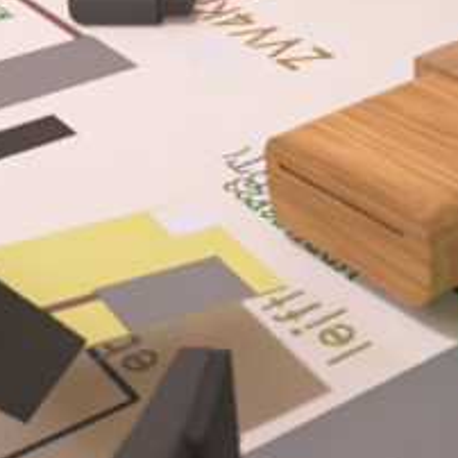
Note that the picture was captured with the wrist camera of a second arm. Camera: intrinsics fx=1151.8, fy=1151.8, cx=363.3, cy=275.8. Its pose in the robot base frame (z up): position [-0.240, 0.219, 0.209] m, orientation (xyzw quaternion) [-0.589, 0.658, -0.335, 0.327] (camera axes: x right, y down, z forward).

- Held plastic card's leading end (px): (236, 240)
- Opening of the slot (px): (337, 199)
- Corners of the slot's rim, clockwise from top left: (278, 162), (403, 233), (403, 240), (278, 168)
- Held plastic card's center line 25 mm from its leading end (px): (149, 264)
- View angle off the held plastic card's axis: 66°
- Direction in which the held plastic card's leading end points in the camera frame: [0.83, -0.26, 0.49]
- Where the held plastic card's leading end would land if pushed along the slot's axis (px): (335, 195)
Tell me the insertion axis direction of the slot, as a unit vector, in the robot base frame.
[0.58, -0.81, 0.00]
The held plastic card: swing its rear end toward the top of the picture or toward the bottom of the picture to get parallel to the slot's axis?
Down
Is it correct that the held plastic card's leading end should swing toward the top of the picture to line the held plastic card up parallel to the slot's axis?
Yes
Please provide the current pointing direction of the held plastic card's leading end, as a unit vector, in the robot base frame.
[0.47, -0.88, -0.09]
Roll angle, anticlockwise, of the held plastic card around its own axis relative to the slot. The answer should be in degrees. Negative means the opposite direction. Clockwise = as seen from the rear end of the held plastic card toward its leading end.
0
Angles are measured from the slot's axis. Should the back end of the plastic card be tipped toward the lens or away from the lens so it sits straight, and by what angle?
Toward the lens, 3°
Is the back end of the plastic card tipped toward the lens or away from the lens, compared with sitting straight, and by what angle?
Away from the lens, 3°
